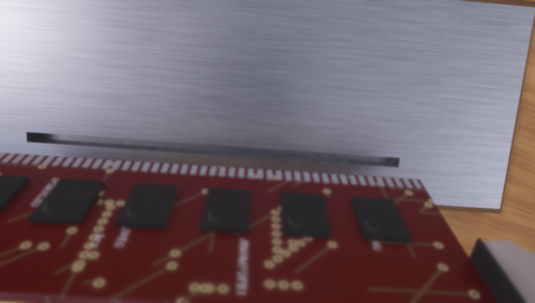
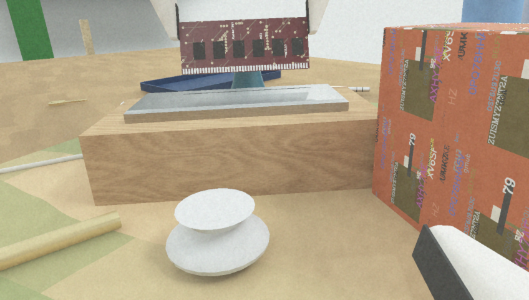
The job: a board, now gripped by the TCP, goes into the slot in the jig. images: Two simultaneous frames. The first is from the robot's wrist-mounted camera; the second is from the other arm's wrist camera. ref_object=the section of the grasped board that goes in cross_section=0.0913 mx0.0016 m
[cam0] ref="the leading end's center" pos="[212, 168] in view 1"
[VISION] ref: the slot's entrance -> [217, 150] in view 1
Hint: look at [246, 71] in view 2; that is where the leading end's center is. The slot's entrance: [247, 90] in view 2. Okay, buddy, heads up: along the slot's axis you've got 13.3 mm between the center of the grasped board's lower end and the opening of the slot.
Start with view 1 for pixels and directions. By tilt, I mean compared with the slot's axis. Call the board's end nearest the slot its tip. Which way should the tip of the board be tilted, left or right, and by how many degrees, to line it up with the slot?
Left, 1.5 degrees
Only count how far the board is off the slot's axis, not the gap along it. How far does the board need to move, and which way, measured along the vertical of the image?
1.9 mm toward the top
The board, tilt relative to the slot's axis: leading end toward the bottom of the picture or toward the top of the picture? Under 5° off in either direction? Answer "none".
up
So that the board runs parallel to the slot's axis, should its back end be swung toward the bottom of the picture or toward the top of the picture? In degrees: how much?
up, 18.7°
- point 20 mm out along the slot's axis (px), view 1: [209, 166]
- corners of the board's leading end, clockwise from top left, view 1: [5, 152], [409, 178], [407, 184], [7, 159]
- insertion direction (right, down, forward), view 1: [-0.04, -0.17, 0.98]
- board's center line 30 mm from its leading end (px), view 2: [243, 29]
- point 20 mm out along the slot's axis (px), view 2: [245, 62]
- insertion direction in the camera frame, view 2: [0.04, 0.93, 0.36]
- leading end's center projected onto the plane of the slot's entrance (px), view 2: [247, 90]
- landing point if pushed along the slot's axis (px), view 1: [217, 157]
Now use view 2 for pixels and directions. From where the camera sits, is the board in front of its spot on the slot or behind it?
behind
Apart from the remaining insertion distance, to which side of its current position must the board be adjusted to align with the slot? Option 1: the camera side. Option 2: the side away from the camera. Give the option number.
1
